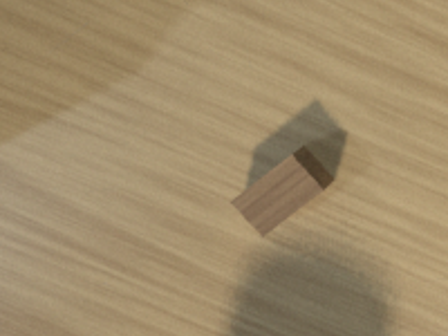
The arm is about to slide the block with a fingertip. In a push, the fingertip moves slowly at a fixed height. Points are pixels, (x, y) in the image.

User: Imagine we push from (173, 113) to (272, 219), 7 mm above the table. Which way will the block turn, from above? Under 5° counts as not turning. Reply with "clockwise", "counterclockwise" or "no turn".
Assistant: counterclockwise
